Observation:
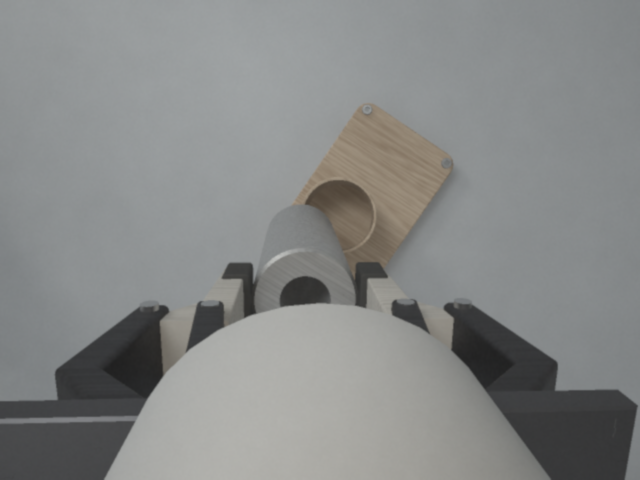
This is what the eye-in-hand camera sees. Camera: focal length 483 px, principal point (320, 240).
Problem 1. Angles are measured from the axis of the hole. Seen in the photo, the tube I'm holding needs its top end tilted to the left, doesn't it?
Yes

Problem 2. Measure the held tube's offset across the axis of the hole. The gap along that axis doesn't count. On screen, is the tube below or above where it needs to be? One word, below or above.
below

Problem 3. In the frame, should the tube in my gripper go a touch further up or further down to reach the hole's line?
up

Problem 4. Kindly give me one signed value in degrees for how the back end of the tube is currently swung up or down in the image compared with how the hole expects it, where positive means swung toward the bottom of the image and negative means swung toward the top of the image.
+12°

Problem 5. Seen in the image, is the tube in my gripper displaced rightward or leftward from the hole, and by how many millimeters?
Leftward, 20 mm

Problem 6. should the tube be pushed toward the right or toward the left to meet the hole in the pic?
toward the right
